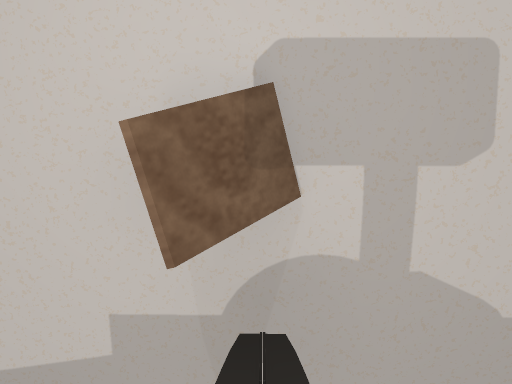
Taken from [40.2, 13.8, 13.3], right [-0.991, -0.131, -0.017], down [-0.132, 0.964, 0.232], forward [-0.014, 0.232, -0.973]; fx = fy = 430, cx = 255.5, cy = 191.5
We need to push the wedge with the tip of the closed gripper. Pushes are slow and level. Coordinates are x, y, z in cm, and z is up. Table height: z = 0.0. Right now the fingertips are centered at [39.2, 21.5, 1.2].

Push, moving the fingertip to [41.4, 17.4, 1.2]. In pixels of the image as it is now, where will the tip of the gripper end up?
[206, 210]

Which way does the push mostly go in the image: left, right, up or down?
up

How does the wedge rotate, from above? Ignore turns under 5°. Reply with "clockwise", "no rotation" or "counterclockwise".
clockwise
